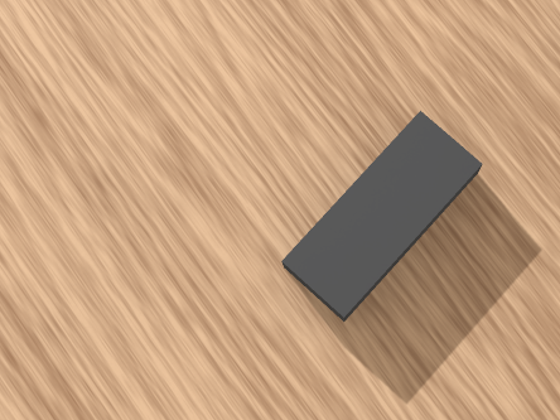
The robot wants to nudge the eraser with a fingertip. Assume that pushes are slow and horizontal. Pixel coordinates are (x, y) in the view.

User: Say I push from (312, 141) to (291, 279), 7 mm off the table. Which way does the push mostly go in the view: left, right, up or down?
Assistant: down

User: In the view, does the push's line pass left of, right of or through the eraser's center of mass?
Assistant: Left of it

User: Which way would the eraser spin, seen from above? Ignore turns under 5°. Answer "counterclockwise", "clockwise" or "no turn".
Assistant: counterclockwise
